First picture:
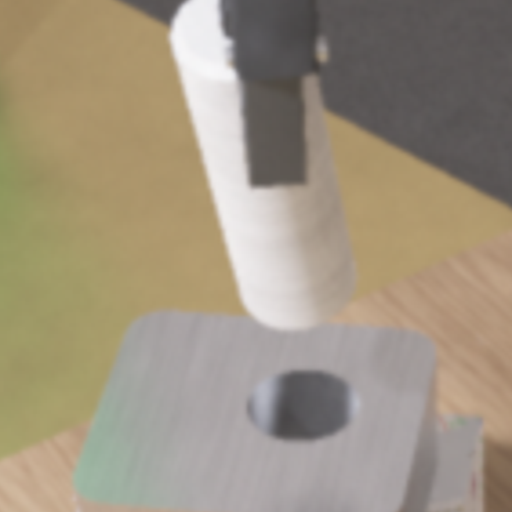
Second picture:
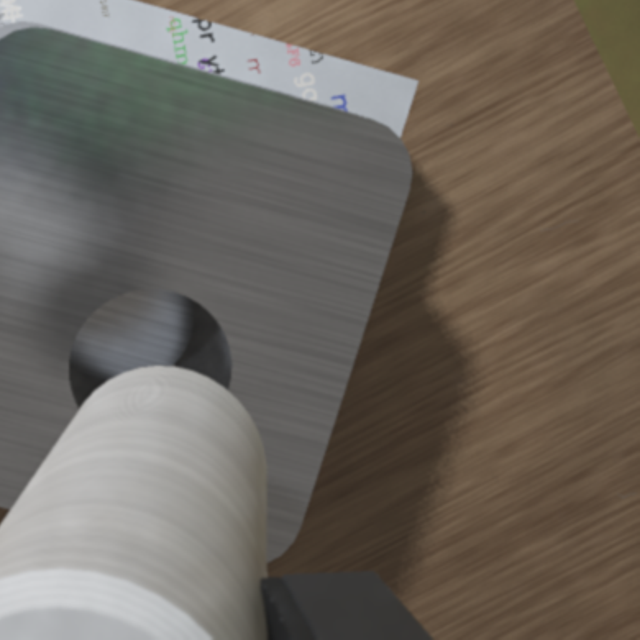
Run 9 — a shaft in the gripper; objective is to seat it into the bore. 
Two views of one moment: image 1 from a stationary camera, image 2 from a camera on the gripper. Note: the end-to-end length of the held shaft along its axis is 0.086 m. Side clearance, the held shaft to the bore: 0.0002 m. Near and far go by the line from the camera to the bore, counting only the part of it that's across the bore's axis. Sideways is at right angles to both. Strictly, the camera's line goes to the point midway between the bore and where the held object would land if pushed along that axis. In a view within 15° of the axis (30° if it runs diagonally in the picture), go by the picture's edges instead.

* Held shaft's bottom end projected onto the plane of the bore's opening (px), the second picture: (126, 376)
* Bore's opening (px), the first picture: (302, 405)

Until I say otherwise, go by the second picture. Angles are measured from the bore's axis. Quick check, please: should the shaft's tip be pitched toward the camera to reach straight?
Yes

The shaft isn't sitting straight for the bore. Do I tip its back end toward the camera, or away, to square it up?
Away
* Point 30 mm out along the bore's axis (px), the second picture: (183, 432)
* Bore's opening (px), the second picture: (150, 369)
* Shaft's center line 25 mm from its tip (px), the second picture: (148, 515)
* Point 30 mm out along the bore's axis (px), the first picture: (296, 306)
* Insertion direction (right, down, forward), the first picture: [0.04, 0.69, 0.72]
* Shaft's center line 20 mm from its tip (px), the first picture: (287, 232)
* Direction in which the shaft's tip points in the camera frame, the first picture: [0.12, 0.48, 0.87]
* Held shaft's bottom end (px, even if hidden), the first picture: (300, 287)

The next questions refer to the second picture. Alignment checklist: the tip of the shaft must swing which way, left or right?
left
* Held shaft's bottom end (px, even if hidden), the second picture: (165, 462)

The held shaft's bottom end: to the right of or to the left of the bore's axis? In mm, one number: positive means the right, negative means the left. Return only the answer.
-4.1

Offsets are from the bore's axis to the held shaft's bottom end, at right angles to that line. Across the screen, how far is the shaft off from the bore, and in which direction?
4.1 mm to the left
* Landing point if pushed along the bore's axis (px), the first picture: (309, 415)

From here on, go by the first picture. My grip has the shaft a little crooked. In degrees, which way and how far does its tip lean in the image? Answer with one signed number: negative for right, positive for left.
-6.1°

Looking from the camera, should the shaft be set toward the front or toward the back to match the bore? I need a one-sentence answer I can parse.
It should be set toward the back.
